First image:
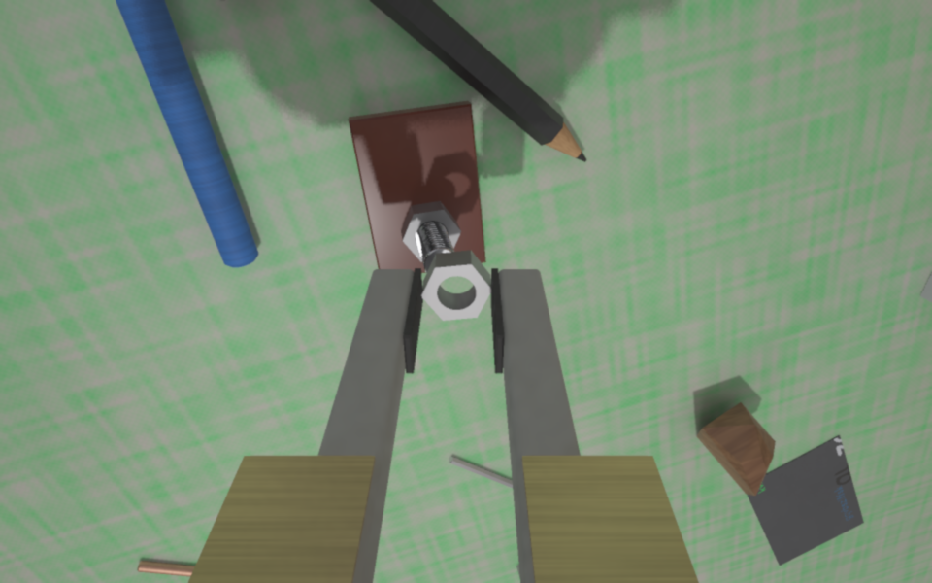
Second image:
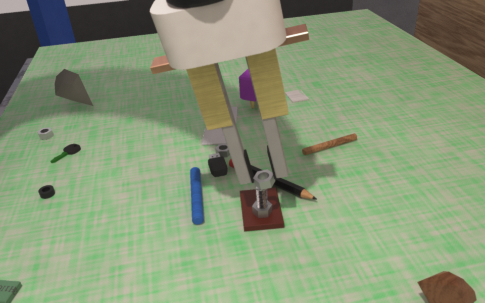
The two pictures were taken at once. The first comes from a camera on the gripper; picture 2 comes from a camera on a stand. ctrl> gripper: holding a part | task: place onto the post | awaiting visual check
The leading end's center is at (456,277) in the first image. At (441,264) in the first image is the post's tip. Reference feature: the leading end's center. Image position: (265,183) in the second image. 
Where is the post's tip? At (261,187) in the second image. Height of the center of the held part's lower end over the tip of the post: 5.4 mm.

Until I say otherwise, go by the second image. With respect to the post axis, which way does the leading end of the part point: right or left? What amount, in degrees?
Right, 9 degrees
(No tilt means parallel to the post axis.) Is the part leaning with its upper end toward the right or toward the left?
Its upper end is leaning toward the left.
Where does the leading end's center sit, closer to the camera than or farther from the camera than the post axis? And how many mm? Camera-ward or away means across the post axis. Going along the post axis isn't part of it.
Closer, 2 mm
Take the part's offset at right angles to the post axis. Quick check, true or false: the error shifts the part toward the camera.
True
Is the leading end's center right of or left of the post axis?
Right
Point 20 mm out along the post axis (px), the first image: (452,298)
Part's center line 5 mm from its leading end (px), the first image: (456,286)
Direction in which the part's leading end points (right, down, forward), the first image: [-0.02, -0.52, 0.85]
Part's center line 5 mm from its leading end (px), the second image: (264,179)
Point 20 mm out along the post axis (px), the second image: (260,168)
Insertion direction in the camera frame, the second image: [0.05, 0.84, 0.54]
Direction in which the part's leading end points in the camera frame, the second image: [0.21, 0.80, 0.57]
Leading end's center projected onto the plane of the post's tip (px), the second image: (265,188)
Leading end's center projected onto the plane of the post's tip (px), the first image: (453,268)
